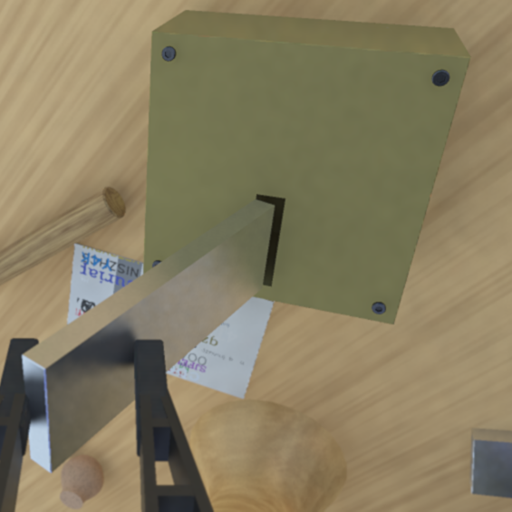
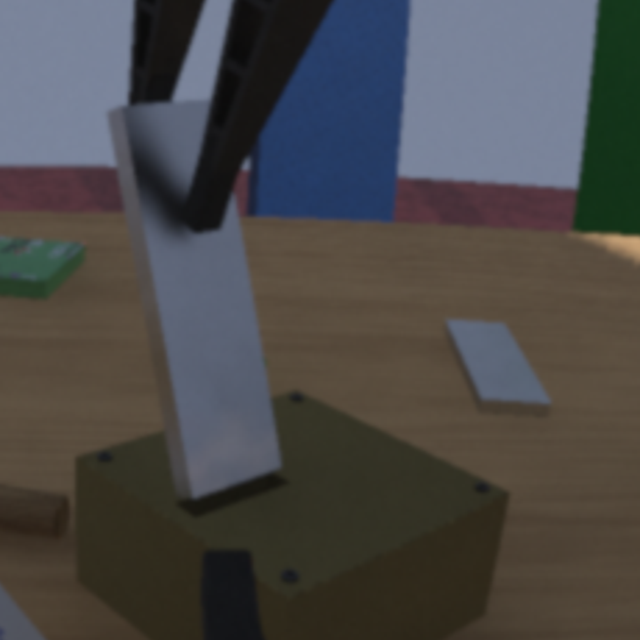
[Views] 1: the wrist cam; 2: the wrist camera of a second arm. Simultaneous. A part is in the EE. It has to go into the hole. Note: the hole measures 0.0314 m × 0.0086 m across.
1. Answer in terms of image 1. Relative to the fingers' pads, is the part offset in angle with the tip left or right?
right
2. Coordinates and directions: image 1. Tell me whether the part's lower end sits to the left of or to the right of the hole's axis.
left
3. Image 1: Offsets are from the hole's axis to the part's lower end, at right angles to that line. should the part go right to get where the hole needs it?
yes
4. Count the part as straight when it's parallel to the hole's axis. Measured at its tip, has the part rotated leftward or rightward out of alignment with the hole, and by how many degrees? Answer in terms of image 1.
Rightward, 20°
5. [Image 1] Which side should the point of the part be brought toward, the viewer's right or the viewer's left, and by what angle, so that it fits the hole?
The viewer's left, 20°
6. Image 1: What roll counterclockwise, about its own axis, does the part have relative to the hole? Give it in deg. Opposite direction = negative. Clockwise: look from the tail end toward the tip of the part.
0
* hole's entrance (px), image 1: (264,241)
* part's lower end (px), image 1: (259,244)
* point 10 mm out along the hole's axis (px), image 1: (259,257)
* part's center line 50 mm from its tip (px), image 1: (163,318)
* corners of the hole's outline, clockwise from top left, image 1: (256,193), (285,198), (271,286), (244,281)
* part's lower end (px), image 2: (230,482)
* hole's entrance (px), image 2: (233,492)
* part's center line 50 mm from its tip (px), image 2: (195,283)
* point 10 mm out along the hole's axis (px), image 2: (236,457)
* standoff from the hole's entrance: 2 mm
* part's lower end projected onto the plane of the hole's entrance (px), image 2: (230,491)
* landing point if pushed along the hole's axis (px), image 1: (260,241)
